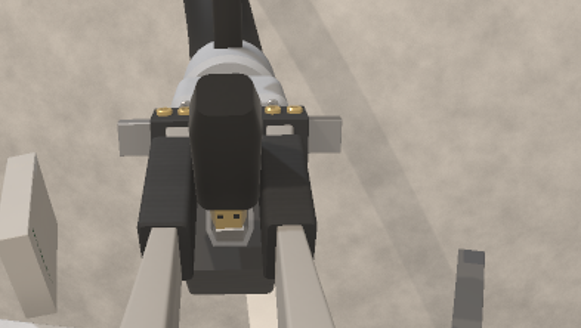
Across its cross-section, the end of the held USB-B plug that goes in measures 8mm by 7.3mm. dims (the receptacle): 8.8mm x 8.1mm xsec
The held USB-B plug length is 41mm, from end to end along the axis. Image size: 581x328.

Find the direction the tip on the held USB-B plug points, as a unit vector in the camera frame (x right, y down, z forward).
[0.03, 0.55, 0.84]
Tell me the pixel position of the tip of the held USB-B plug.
(228, 214)
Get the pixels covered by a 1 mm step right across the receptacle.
4.3
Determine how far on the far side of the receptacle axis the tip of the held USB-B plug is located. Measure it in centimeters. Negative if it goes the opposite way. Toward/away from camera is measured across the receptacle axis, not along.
0.01
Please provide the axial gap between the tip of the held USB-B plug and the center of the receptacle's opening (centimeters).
0.64
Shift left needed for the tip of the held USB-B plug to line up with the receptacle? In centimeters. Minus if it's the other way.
-0.02
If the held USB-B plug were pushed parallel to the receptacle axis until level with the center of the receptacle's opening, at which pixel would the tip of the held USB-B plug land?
(229, 224)
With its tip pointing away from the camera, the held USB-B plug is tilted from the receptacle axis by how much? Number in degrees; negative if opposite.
-7
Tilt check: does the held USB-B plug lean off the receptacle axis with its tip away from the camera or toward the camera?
Toward
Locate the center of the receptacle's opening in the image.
(229, 225)
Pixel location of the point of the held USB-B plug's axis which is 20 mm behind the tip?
(227, 164)
